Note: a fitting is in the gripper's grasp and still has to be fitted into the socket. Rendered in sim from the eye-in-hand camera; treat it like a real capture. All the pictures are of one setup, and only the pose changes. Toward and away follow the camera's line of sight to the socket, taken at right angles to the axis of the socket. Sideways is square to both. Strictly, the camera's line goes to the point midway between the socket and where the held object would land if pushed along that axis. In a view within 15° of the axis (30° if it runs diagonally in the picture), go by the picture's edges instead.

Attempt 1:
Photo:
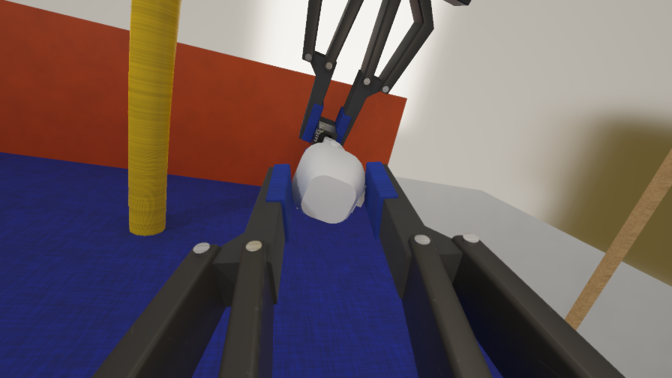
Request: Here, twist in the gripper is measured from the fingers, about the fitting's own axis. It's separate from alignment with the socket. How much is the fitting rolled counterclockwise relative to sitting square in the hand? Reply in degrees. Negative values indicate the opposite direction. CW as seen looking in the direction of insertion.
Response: -23.8
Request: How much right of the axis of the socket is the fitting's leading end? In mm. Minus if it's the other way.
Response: 2
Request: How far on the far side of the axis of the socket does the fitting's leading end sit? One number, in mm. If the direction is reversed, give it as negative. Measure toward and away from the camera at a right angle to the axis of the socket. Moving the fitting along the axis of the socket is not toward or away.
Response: -5
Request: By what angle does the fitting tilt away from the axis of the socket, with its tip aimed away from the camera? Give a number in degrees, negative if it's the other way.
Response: 3.3
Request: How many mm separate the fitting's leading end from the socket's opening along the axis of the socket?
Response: 20 mm

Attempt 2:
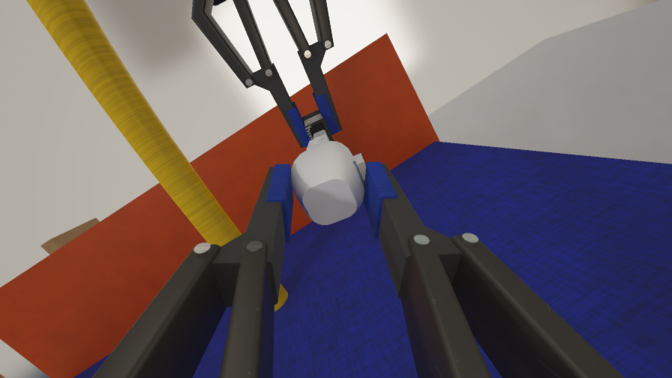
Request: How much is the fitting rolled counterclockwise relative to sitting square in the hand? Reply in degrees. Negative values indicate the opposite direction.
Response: 23.4
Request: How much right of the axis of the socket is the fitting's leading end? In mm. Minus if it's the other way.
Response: 0
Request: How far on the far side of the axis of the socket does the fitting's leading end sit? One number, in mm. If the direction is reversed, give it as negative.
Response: 0
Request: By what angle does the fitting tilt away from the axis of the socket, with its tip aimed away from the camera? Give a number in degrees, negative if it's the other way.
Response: -3.9
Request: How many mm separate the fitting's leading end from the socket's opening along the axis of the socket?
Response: Hard to tell from this far: roughly 0 to 22 mm. A closer look would settle it.

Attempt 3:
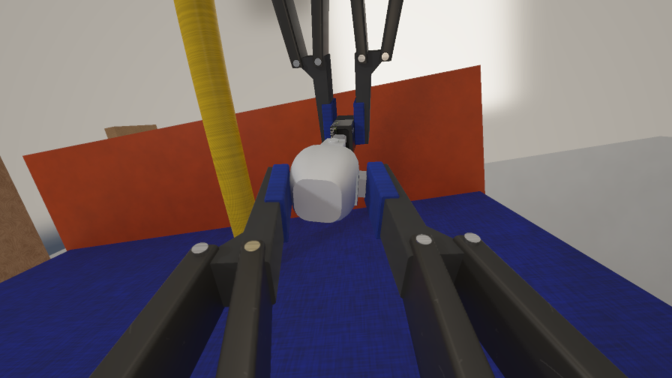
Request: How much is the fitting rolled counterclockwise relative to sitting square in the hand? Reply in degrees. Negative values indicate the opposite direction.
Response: 0.0
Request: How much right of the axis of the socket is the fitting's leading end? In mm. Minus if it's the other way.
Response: 0
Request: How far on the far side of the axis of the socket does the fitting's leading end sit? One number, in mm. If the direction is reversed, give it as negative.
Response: 0
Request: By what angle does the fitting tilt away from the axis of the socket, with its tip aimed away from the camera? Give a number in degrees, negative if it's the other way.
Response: -2.1
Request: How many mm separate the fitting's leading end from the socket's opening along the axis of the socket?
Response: 9 mm

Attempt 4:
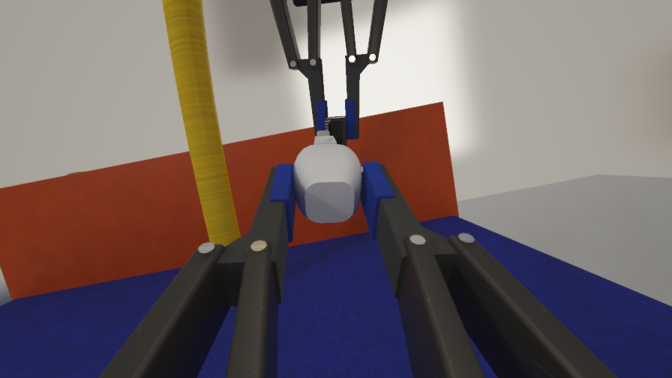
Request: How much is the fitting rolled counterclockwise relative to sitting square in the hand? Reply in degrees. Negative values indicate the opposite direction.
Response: 0.0
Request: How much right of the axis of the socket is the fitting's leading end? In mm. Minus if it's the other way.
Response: -7
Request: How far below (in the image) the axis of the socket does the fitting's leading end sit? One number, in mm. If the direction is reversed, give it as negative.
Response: 3
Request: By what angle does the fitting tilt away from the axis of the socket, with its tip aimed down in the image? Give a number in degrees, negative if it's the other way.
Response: -14.0
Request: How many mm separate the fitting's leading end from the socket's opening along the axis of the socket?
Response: Hard to tell when looking along the axis: roughly 11 to 34 mm. A look from the side would help.

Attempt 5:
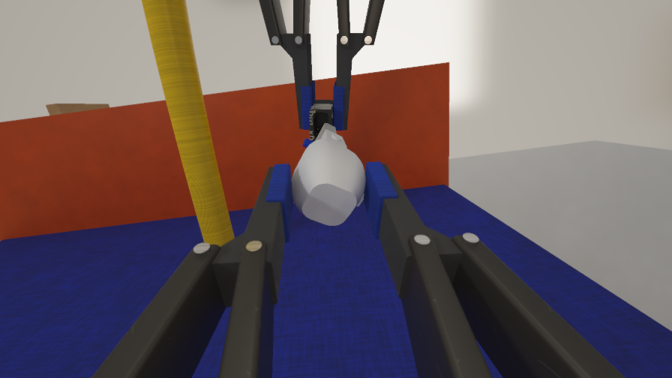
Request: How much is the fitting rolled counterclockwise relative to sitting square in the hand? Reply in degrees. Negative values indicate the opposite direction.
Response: -27.5
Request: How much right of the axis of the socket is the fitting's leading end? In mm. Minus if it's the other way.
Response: 5
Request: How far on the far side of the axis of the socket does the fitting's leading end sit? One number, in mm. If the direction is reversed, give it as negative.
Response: 2
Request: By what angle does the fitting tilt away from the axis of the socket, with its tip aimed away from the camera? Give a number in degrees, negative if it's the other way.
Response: -6.0
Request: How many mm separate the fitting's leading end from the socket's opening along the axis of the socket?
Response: 8 mm

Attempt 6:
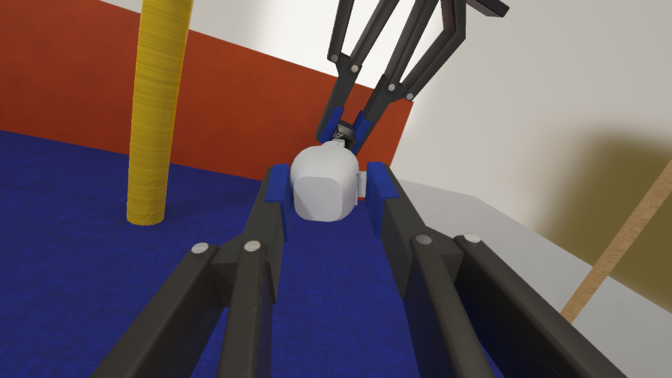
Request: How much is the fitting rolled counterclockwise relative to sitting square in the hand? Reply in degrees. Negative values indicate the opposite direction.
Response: -0.6
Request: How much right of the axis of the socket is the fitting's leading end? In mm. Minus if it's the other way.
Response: -2
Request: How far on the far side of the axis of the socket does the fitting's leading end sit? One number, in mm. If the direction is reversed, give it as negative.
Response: -5
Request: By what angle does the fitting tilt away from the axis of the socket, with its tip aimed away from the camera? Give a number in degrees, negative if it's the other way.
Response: 6.8
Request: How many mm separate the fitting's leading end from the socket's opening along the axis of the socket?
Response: 14 mm

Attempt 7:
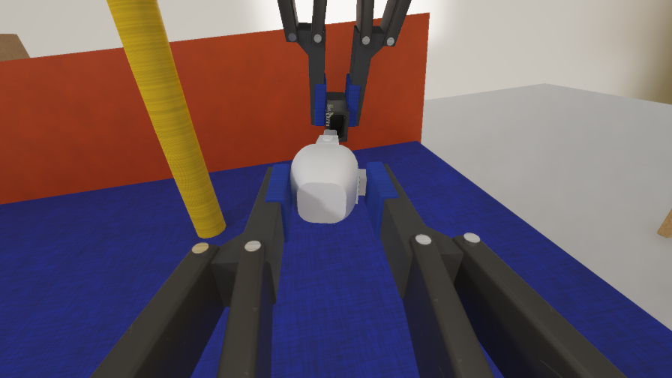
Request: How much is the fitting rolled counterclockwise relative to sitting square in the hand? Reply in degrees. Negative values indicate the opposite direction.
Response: -0.4
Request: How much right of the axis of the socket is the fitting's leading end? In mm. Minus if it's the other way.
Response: -6
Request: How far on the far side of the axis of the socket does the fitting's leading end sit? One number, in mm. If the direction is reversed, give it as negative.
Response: 4
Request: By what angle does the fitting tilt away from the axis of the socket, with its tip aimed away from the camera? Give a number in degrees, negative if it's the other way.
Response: 7.9
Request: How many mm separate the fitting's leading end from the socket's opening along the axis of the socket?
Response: 9 mm

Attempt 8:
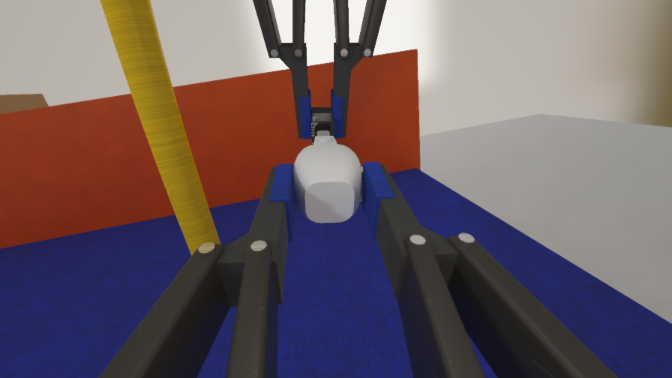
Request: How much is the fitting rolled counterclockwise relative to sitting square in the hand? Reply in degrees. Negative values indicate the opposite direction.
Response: 0.0
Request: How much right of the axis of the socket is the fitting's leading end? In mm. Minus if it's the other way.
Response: 0
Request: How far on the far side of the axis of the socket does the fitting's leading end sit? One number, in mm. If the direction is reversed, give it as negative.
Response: 0
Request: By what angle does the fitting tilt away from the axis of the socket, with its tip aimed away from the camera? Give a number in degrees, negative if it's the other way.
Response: 0.0
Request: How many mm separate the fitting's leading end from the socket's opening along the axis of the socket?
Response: 8 mm
